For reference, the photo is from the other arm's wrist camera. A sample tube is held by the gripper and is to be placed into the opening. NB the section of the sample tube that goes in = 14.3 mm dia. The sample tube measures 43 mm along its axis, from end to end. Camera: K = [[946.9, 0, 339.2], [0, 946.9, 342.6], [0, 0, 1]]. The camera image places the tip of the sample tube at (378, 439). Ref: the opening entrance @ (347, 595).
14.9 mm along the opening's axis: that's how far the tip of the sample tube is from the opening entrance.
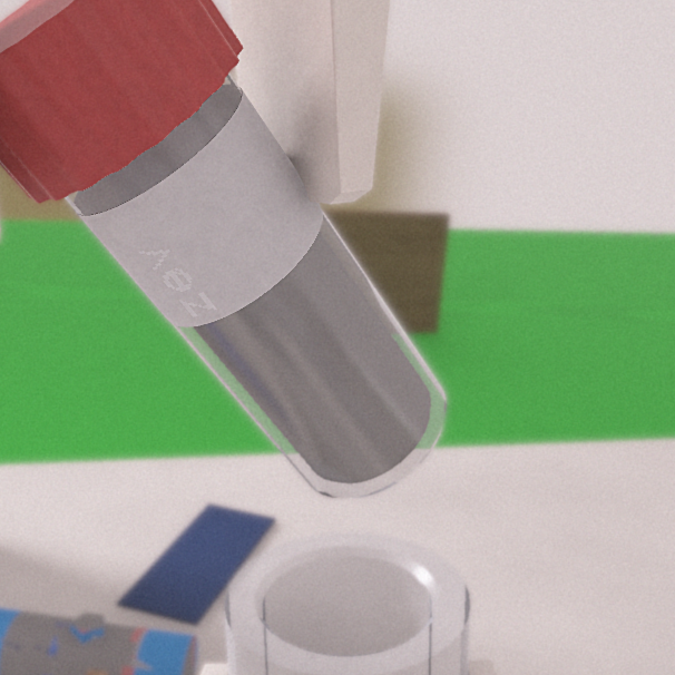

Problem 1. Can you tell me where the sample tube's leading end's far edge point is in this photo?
(367, 396)
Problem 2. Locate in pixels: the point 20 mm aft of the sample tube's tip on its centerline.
(249, 269)
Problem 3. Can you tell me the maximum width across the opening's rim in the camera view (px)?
170
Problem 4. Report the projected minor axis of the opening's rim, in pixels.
99
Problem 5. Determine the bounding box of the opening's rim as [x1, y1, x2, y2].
[262, 550, 432, 649]
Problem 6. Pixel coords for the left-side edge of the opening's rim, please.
(262, 595)
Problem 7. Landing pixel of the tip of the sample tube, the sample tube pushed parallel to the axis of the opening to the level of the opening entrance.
(378, 586)
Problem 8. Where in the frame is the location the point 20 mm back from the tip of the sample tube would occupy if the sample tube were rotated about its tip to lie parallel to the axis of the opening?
(377, 210)
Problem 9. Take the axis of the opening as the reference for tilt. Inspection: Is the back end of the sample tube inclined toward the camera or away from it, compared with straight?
The back end is inclined 17° toward the camera.
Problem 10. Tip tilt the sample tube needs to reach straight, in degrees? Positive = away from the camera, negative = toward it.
-17°
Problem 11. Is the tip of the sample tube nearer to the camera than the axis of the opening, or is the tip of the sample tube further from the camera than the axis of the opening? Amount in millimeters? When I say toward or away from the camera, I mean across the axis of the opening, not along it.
1.4 mm further
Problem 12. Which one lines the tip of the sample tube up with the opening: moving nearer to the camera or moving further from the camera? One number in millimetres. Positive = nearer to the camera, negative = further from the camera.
1.4
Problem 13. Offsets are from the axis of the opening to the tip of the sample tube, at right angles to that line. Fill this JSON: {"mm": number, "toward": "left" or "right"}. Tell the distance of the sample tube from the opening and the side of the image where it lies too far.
{"mm": 2.9, "toward": "right"}
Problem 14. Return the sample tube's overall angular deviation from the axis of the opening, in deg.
34
